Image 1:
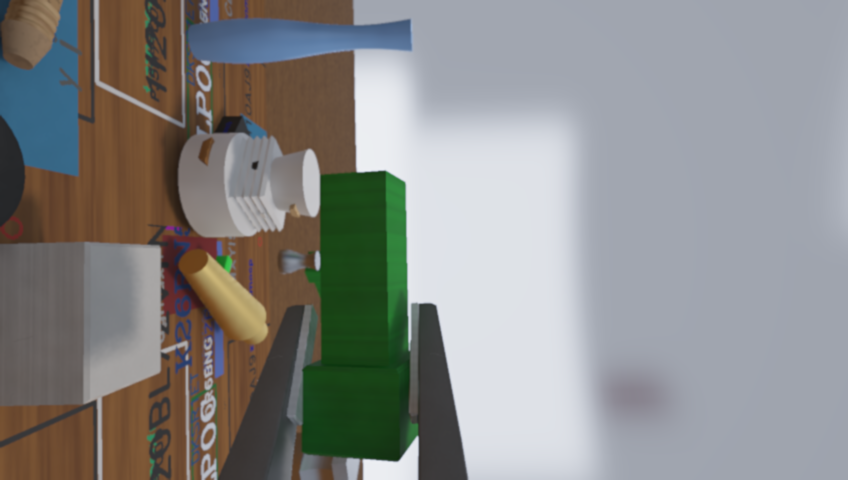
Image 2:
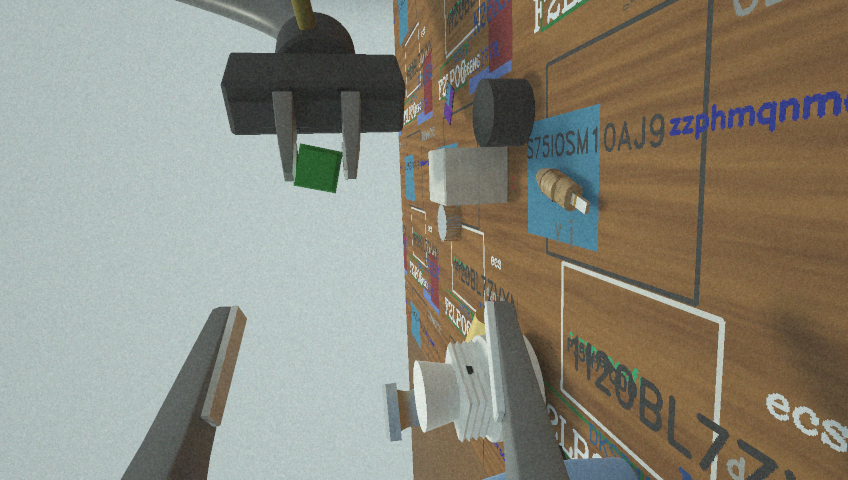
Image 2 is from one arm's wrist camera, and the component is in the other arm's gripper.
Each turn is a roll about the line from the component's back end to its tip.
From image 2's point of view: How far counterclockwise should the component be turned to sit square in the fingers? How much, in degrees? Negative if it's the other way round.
13
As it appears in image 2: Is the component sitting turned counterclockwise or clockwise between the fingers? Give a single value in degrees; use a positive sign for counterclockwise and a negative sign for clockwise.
-13
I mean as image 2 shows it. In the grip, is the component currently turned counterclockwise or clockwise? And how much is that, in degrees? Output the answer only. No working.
clockwise, 13°
